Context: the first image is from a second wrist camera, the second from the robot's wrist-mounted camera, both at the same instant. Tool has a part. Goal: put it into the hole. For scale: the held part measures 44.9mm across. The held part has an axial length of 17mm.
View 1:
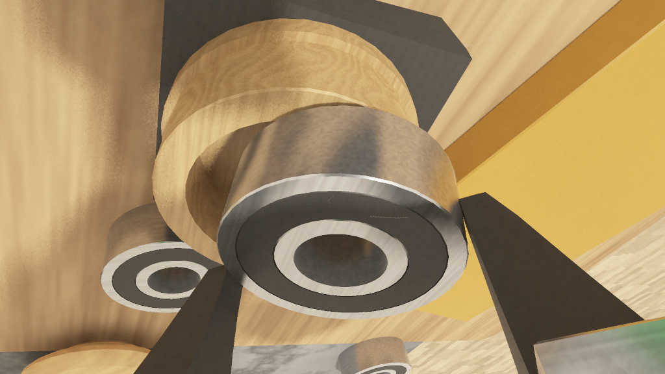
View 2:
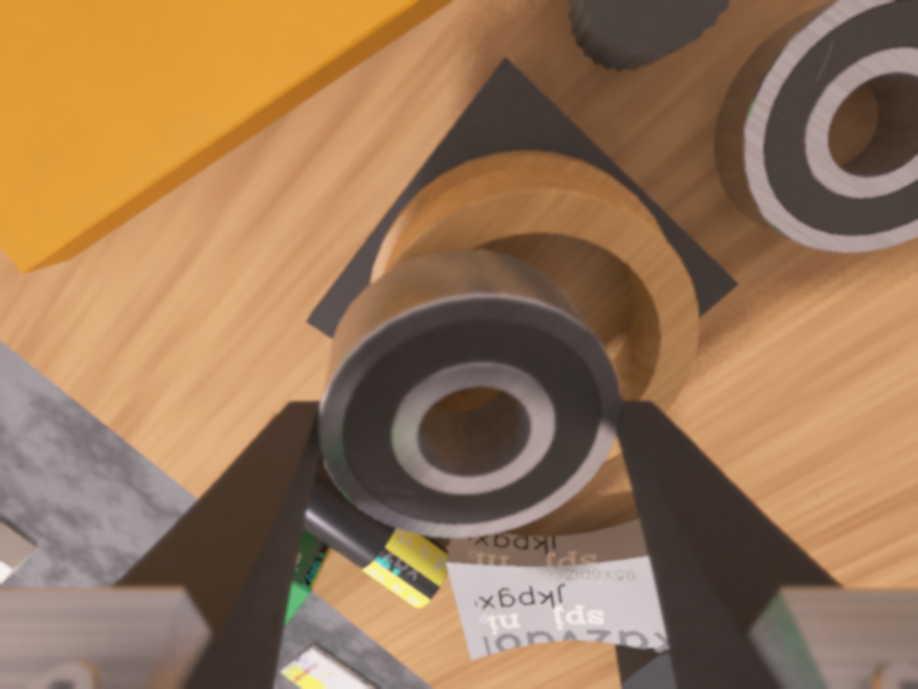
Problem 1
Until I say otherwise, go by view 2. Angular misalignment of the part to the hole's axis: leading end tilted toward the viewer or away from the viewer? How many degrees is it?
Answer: toward, 2.2°

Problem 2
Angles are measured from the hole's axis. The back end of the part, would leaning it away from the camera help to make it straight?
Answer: No

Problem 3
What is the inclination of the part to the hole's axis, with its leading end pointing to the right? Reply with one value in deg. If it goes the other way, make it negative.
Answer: -6.9
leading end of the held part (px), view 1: (344, 194)
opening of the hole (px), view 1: (292, 204)
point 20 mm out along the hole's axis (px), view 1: (291, 282)
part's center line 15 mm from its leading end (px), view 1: (340, 254)
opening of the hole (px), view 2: (530, 358)
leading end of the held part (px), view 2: (460, 372)
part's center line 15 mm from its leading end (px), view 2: (473, 427)
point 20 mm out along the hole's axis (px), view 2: (546, 428)
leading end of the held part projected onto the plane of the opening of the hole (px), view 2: (460, 363)
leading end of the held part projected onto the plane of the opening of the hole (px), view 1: (343, 184)

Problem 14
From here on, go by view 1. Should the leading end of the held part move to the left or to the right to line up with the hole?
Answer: left

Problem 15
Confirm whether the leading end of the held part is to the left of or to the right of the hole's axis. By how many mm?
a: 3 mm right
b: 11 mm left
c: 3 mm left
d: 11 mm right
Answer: d
